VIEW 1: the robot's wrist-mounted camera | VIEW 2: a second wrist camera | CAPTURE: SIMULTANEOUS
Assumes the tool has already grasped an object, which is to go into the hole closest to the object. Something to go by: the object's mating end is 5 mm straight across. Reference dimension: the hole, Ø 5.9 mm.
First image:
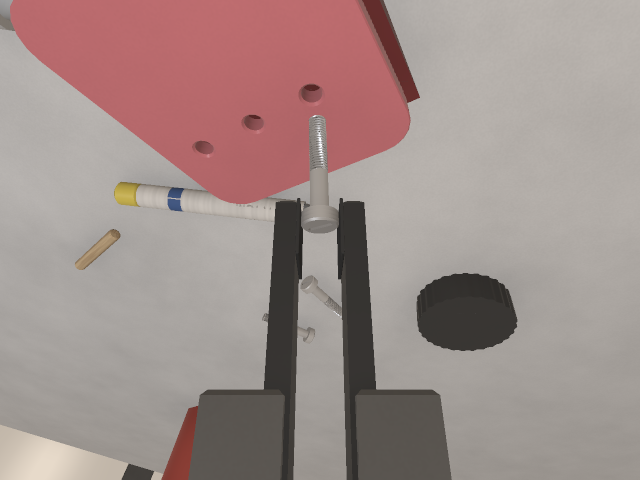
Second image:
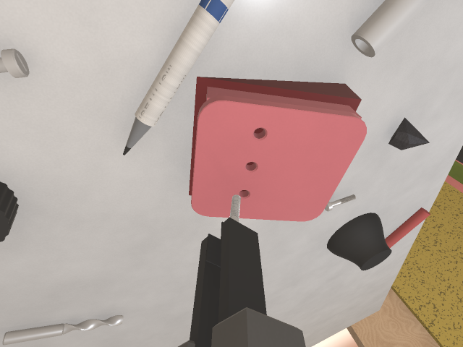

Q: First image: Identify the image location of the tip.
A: x=317, y=120
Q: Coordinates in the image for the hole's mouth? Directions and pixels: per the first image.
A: x=311, y=95
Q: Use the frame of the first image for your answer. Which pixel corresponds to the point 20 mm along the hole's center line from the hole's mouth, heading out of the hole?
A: x=310, y=146
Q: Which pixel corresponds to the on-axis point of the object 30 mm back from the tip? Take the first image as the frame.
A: x=319, y=216
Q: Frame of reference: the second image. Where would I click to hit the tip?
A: x=236, y=197
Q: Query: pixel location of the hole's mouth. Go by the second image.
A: x=244, y=194
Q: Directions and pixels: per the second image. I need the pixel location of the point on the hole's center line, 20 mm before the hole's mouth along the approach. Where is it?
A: x=248, y=221
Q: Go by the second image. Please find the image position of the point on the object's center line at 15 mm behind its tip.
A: x=234, y=216
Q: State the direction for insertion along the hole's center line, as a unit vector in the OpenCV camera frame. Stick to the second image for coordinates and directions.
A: [-0.07, -0.63, 0.77]
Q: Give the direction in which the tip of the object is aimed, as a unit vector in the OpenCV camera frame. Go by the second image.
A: [0.09, -0.55, 0.83]
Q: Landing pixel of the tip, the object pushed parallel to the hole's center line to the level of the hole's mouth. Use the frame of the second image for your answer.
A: x=235, y=192
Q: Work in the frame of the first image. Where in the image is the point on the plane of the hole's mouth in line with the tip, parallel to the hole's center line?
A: x=317, y=110
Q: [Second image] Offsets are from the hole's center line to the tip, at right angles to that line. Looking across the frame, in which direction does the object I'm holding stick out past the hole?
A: To the left.
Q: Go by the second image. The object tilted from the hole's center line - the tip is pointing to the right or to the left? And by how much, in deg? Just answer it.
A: right, 8 degrees
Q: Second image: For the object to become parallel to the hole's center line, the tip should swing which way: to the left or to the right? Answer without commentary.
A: left
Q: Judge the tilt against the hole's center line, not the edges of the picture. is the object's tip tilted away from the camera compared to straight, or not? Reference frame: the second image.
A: yes
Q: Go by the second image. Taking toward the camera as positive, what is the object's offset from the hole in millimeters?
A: 2.5 mm
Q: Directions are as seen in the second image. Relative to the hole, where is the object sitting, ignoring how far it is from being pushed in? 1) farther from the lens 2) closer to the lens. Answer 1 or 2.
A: 2
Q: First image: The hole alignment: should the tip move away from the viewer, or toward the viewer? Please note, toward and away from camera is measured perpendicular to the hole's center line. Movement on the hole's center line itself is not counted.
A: toward
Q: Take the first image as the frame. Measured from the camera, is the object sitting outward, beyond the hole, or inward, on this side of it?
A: Outward
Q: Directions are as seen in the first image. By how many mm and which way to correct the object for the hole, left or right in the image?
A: 1.7 mm left
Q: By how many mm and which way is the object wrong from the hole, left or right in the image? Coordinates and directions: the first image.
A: 1.7 mm right
